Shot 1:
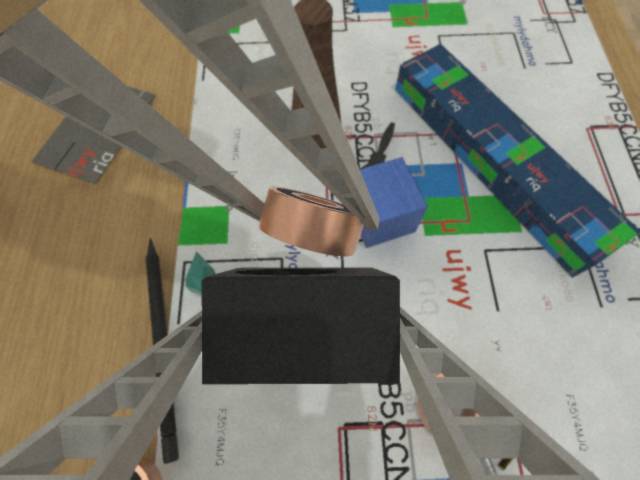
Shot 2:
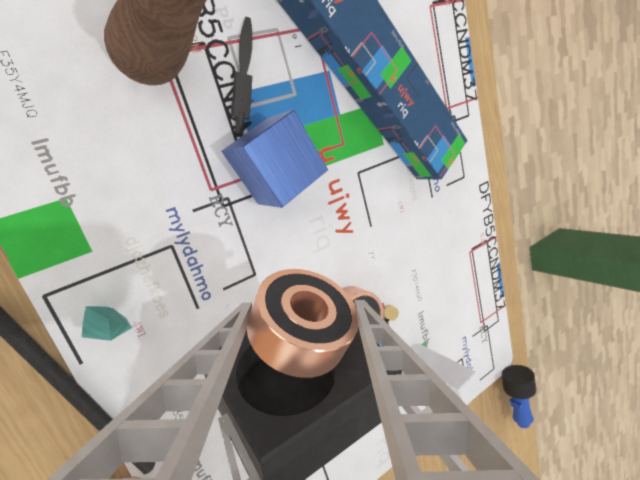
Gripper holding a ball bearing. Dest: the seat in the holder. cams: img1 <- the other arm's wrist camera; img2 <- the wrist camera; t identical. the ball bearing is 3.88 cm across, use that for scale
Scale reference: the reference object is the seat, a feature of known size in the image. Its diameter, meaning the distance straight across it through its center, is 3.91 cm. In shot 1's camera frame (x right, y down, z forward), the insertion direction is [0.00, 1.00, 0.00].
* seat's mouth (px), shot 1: [287, 271]
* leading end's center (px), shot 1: [307, 238]
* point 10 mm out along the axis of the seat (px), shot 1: [287, 245]
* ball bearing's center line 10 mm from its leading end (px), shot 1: [314, 214]
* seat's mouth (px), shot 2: [286, 368]
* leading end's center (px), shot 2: [296, 332]
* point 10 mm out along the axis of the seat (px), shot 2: [284, 352]
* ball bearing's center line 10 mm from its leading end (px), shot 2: [304, 315]
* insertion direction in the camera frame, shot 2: [0.02, 0.80, 0.60]
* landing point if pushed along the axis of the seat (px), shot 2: [298, 353]
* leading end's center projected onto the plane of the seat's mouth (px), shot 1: [307, 270]
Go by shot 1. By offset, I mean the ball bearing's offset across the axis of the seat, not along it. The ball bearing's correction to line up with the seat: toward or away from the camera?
Toward
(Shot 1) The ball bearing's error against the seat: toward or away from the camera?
Away
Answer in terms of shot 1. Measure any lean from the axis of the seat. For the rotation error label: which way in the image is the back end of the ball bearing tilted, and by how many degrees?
Right, 15°
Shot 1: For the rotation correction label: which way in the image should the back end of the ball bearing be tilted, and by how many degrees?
Left, 15°
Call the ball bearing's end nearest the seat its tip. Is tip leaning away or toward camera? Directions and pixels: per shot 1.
away
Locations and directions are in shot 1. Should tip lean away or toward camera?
toward
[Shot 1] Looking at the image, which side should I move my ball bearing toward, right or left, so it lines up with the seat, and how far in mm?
Left, 7.8 mm
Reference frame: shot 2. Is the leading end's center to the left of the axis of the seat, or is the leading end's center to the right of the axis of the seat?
right
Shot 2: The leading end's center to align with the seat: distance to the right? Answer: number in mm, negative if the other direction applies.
-5.2
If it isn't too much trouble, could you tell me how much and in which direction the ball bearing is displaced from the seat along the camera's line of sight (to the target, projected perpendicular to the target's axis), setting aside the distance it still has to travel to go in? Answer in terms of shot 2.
6.6 mm away from the camera
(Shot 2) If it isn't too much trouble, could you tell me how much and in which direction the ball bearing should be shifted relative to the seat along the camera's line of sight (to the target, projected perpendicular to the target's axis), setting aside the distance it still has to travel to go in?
6.6 mm toward the camera
